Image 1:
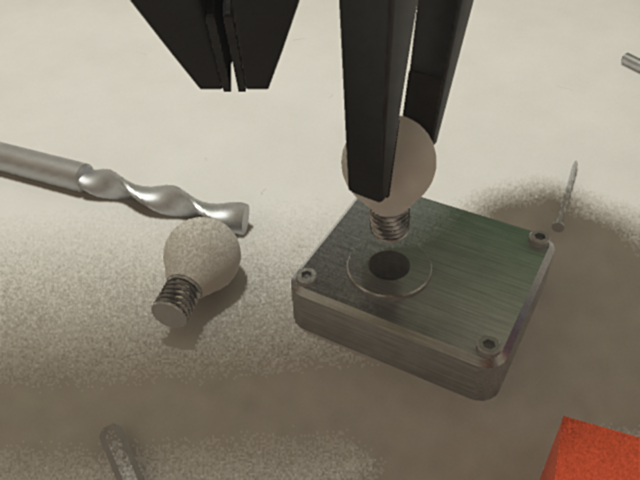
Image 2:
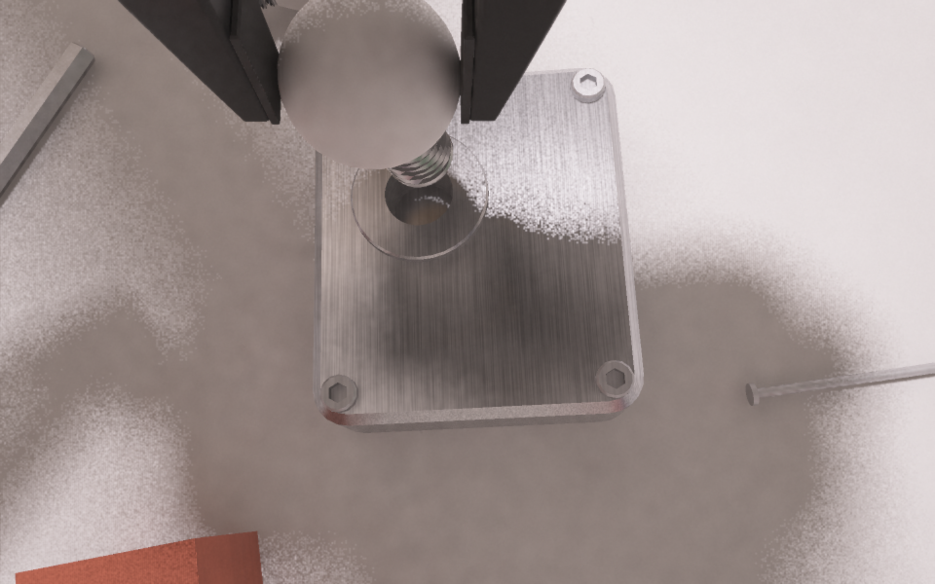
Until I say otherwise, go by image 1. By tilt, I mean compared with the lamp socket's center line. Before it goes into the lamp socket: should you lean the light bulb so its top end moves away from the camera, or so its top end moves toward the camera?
away
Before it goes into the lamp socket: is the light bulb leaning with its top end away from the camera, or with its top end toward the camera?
toward
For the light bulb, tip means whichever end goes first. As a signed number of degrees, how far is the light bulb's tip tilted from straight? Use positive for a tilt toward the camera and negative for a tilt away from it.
-7.2°
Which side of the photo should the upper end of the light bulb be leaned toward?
The right.
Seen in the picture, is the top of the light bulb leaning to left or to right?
left
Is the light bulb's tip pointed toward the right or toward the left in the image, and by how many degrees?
Toward the right, 2.6°
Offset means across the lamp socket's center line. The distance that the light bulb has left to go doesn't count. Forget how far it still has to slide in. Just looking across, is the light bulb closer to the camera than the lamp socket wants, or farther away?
farther away
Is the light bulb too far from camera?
Yes
